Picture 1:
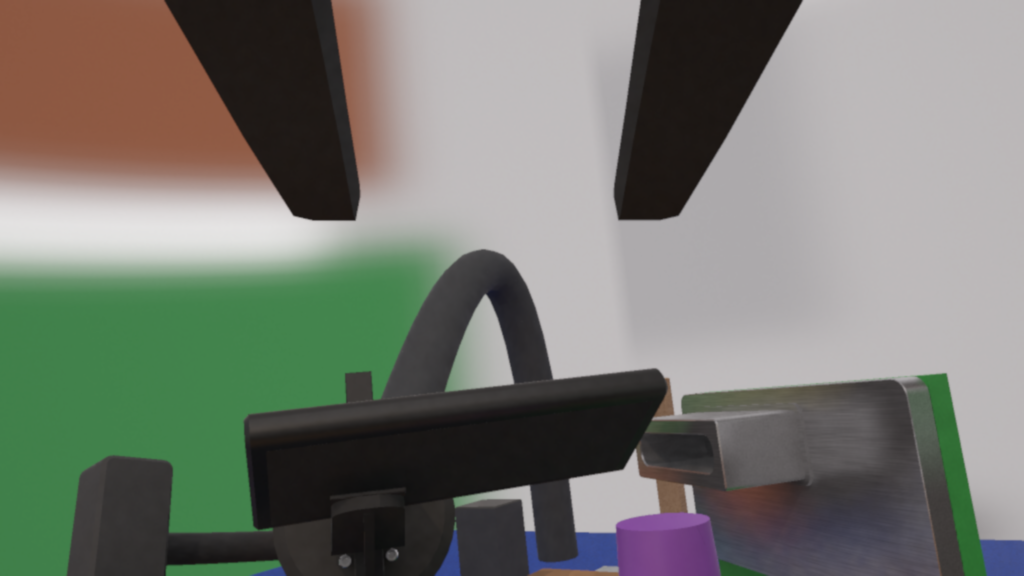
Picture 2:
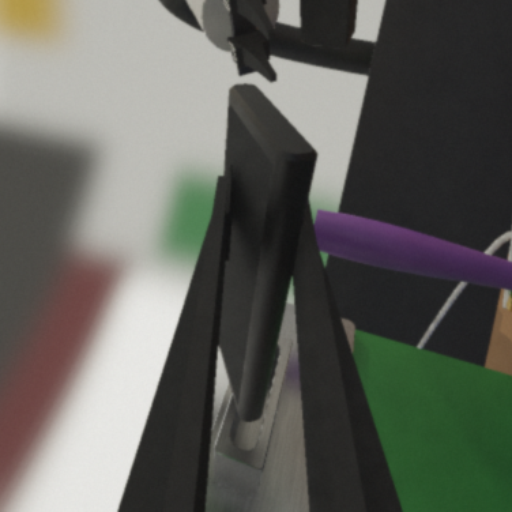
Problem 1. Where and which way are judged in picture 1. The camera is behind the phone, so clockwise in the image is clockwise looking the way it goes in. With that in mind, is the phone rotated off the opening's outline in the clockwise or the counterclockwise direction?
It's rotated off in the counterclockwise direction.
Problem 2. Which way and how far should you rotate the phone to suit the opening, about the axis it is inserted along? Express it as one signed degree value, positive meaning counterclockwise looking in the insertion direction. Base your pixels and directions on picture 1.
-34°
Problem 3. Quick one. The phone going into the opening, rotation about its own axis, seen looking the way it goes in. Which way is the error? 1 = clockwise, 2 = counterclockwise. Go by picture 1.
2
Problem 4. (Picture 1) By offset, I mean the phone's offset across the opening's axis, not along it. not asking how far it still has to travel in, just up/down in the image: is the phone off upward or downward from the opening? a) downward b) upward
b
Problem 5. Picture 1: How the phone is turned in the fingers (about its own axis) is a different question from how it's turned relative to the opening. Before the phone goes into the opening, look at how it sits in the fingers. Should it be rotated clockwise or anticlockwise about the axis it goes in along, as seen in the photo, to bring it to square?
It should be rotated clockwise.
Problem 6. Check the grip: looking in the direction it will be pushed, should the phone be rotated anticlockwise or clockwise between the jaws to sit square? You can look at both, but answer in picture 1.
It should be rotated clockwise between the jaws.
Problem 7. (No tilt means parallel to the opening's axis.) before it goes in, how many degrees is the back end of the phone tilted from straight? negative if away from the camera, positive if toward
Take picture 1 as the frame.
+3°
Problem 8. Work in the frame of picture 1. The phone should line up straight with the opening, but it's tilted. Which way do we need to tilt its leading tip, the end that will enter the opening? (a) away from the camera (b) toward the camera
b
